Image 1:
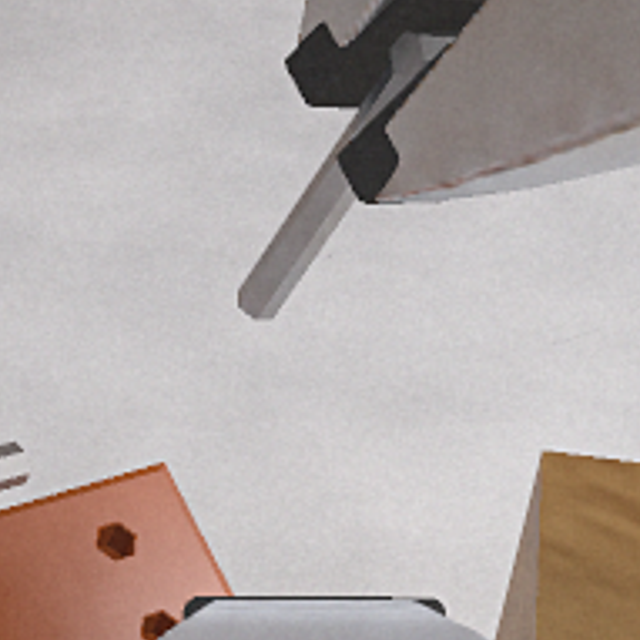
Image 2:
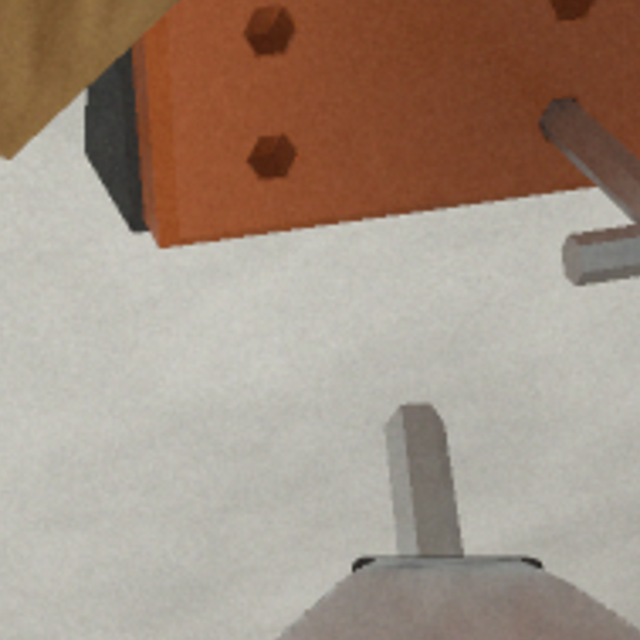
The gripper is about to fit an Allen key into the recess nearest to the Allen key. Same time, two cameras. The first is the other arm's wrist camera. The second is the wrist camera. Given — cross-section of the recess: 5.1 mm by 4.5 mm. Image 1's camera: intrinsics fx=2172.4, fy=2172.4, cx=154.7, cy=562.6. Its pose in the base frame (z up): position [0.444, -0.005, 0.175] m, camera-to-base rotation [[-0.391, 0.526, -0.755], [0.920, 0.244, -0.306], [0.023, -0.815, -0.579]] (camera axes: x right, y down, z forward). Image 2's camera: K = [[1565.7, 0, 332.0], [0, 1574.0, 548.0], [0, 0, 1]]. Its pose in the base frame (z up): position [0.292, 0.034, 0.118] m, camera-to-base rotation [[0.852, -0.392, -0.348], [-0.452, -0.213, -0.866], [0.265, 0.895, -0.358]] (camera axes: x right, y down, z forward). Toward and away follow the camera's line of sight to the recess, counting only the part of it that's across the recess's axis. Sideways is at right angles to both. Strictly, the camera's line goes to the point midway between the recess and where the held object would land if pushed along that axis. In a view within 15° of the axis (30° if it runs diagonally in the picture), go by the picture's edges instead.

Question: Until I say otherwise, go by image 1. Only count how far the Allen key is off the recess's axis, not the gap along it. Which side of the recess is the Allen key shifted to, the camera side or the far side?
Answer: The far side, 2.1 mm.

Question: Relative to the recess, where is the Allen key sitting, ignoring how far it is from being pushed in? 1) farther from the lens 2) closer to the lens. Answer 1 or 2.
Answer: 1

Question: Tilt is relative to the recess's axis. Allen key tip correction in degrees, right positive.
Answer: 6

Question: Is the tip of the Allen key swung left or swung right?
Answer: It's swung left.
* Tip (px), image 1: (253, 307)
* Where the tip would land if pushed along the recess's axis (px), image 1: (135, 534)
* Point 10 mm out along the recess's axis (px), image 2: (302, 201)

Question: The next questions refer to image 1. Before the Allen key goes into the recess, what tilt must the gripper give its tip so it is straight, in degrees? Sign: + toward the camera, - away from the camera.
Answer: -15°

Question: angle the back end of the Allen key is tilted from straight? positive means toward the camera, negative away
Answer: -15°
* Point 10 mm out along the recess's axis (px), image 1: (137, 499)
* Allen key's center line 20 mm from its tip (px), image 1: (350, 164)
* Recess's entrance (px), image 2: (273, 158)
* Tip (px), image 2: (414, 422)
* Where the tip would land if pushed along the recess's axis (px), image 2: (247, 162)
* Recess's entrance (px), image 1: (116, 541)
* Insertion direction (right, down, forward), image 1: [-0.26, 0.47, 0.84]
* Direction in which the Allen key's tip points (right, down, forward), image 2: [-0.04, -0.69, 0.72]
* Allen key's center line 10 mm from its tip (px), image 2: (425, 512)
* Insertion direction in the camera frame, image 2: [-0.31, -0.59, 0.75]

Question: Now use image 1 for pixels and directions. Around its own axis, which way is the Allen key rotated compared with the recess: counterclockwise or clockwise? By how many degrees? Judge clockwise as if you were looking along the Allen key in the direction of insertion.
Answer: 0°
